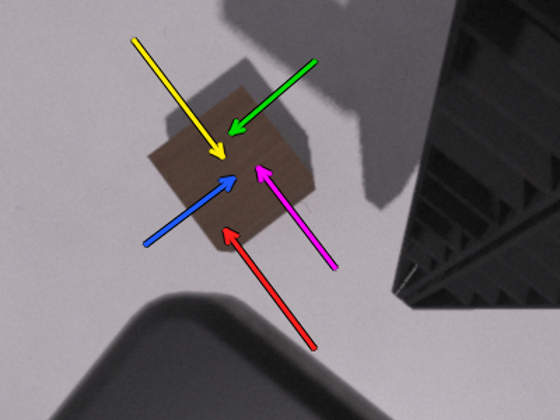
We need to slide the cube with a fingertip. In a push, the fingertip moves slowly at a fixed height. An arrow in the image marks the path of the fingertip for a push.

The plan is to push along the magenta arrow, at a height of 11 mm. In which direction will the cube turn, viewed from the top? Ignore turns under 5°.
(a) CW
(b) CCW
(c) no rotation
b
